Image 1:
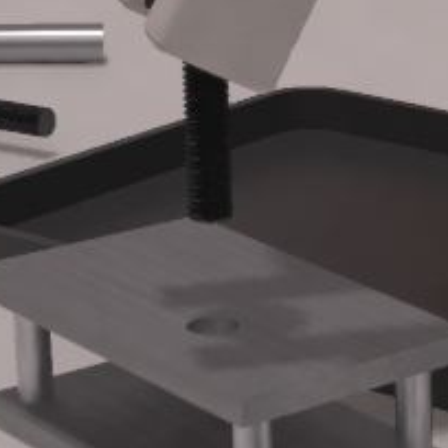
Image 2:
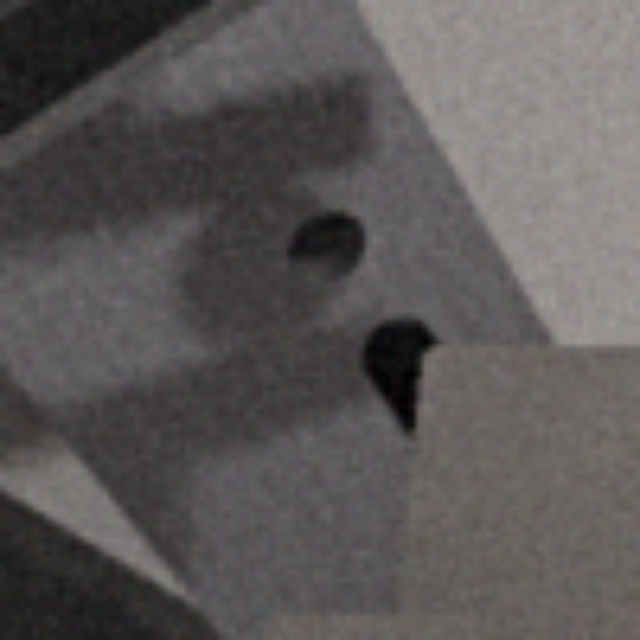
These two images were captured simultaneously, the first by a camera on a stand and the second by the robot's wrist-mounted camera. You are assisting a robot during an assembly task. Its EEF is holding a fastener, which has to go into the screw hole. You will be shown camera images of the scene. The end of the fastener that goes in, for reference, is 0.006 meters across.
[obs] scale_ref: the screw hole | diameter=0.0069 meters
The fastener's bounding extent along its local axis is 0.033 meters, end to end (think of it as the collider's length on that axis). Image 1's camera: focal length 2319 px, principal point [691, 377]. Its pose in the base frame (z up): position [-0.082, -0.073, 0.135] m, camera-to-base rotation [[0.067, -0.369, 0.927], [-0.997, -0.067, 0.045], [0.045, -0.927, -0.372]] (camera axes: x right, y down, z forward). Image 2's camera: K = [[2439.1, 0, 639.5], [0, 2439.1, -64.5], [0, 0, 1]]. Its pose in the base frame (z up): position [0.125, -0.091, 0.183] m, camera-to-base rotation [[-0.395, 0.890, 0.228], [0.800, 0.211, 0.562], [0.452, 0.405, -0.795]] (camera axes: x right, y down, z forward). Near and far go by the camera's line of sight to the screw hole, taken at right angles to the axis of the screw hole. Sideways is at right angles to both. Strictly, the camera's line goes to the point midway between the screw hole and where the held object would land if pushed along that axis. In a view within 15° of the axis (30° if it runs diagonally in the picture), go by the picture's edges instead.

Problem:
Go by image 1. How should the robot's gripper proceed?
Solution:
It's lined up and straight, so guide it straight in.
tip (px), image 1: [210, 217]
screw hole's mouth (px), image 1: [212, 325]
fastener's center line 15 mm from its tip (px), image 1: [206, 105]
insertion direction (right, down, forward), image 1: [-0.05, 0.93, 0.37]
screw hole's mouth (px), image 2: [326, 248]
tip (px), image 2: [395, 347]
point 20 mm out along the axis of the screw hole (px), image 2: [420, 383]
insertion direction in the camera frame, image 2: [-0.45, -0.40, 0.80]
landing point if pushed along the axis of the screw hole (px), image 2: [325, 245]
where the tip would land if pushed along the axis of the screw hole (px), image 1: [214, 326]
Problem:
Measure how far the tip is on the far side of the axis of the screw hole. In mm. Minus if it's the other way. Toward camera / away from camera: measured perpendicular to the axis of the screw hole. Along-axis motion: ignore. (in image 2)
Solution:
-0.3
